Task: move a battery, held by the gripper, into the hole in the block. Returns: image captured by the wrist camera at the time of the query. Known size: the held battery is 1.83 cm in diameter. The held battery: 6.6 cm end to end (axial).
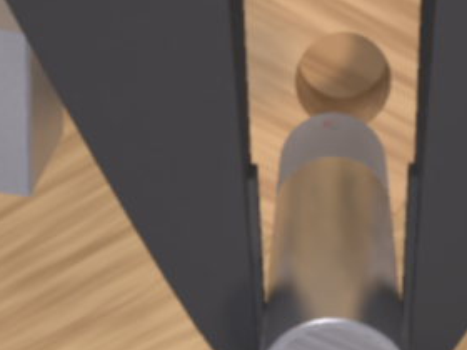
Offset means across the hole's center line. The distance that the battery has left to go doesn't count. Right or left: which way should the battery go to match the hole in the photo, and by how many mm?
Right, 2 mm
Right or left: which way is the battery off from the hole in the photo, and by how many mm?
Left, 2 mm
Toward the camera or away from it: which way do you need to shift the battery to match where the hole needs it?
Toward
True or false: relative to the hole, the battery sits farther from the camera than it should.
True
